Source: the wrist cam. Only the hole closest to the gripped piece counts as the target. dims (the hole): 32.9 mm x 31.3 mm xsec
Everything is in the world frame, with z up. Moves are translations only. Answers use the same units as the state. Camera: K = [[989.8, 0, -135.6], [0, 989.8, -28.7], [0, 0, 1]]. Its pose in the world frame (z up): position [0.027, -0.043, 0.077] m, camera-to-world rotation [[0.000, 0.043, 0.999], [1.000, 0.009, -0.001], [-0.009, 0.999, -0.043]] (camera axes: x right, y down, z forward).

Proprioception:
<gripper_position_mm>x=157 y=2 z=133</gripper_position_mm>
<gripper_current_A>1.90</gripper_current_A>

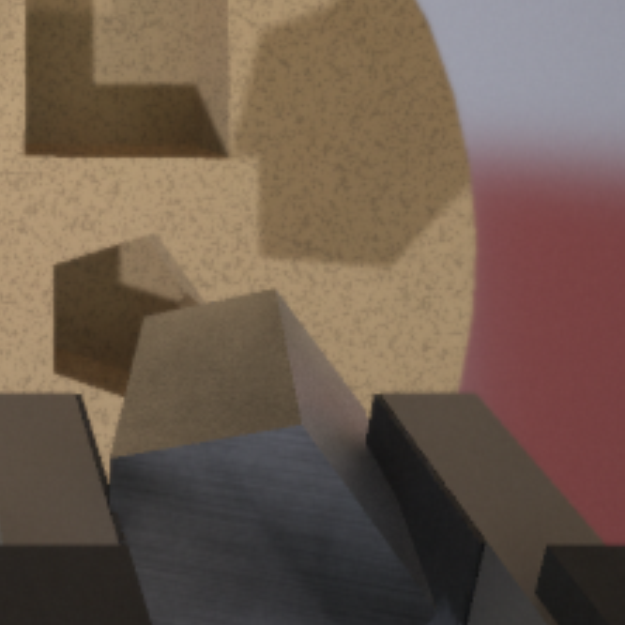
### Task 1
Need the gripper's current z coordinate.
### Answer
133 mm

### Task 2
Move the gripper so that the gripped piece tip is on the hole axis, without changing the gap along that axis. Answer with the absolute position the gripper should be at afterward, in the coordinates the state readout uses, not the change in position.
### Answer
x=157 y=-5 z=133
